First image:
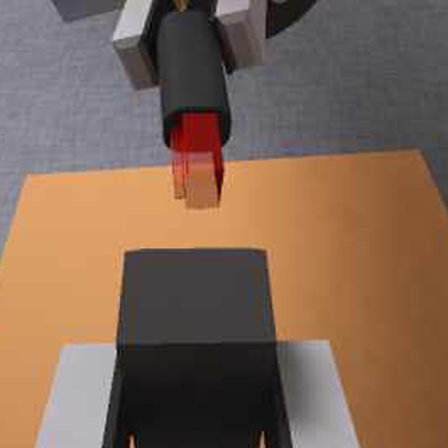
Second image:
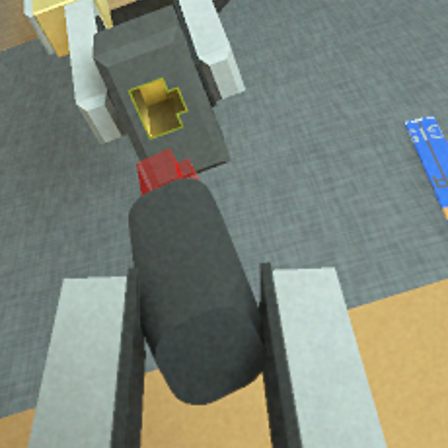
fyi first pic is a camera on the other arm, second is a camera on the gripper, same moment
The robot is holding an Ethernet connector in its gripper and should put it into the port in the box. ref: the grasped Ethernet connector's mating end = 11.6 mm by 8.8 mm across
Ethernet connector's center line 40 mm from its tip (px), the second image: (200, 314)
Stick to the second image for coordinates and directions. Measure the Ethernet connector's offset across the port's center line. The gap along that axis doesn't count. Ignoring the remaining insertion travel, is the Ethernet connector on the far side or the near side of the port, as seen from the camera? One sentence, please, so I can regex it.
It is on the far side.
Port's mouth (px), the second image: (156, 109)
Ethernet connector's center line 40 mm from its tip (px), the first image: (188, 53)
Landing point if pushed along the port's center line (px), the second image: (157, 116)
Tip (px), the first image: (204, 191)
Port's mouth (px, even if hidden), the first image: (204, 300)
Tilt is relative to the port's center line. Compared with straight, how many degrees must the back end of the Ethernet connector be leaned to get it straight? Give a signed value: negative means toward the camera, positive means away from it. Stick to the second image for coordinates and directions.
+8.0°
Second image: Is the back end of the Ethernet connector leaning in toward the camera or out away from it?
toward
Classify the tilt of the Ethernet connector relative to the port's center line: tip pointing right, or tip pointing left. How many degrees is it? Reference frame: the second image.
Left, 2.7°
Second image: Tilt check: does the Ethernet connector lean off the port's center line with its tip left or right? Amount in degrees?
Left, 2.7°
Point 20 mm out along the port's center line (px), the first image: (202, 206)
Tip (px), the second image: (166, 181)
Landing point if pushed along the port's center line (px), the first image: (207, 307)
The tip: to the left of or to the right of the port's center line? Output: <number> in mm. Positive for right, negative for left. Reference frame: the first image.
0.5
